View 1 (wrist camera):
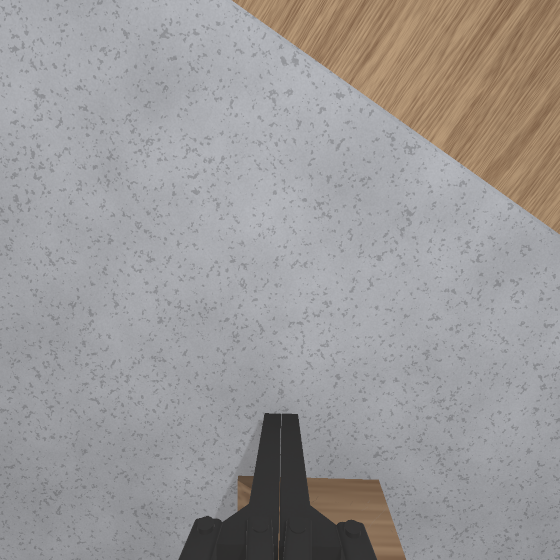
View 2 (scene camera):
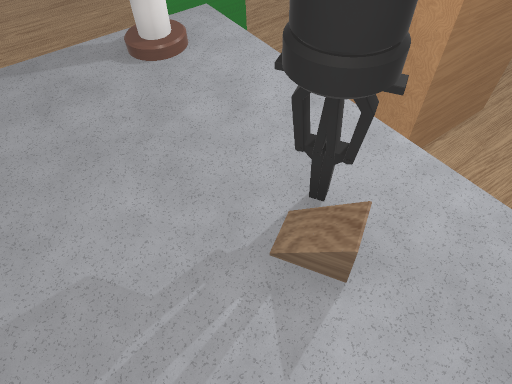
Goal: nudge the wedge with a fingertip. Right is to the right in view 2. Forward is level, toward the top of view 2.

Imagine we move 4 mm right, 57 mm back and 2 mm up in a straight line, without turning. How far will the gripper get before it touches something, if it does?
About 24 mm
